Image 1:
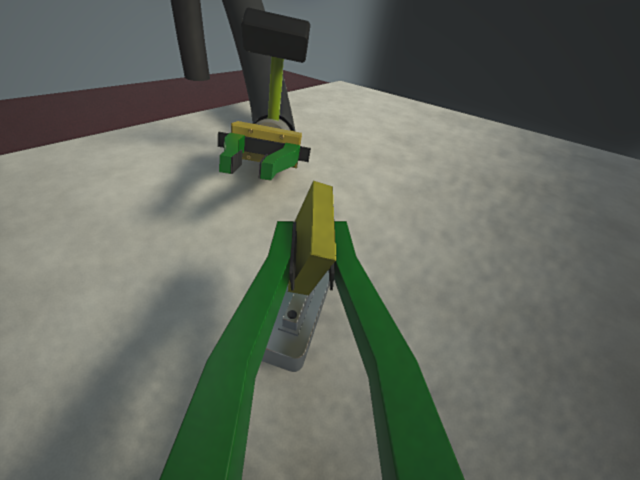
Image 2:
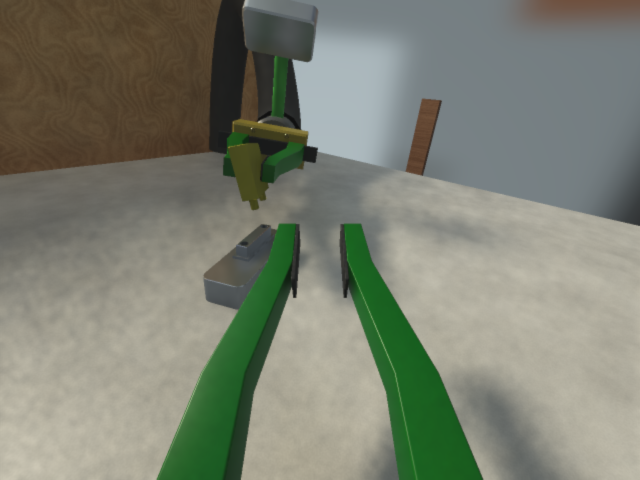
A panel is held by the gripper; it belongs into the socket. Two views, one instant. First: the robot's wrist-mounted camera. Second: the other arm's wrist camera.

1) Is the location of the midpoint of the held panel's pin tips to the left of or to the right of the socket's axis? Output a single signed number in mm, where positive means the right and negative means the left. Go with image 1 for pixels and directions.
-4.4
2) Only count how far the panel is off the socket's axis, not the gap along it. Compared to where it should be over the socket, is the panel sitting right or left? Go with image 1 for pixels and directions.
left
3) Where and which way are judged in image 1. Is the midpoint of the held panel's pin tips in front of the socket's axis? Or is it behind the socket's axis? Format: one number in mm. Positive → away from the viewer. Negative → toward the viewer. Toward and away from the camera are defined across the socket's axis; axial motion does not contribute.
1.6
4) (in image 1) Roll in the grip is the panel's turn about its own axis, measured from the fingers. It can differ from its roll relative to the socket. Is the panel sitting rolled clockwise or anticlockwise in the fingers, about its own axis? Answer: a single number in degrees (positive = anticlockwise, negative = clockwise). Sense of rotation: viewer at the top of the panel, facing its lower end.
-1.4
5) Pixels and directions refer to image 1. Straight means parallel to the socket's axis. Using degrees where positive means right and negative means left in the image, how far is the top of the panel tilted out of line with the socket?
15.2°
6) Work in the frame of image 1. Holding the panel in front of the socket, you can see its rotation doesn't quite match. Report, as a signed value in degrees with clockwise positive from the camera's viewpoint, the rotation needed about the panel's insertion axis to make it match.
+17.8 degrees
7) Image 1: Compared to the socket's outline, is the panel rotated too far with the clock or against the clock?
against
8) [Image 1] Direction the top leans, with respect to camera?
Toward the camera.
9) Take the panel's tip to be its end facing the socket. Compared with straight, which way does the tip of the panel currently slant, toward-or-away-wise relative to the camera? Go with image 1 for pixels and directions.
Away from the camera
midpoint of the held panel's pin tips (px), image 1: x=296, y=263
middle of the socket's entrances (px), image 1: x=301, y=293
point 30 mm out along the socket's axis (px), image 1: x=304, y=261
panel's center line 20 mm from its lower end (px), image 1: x=307, y=243
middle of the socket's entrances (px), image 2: x=254, y=234
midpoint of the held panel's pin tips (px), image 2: x=259, y=204
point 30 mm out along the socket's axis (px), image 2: x=254, y=198
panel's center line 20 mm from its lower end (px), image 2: x=252, y=177
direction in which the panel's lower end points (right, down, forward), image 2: [0.18, 0.93, 0.32]
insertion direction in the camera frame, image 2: [-0.09, 0.88, 0.46]
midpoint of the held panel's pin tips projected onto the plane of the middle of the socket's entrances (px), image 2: x=260, y=235
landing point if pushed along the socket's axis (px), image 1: x=294, y=290
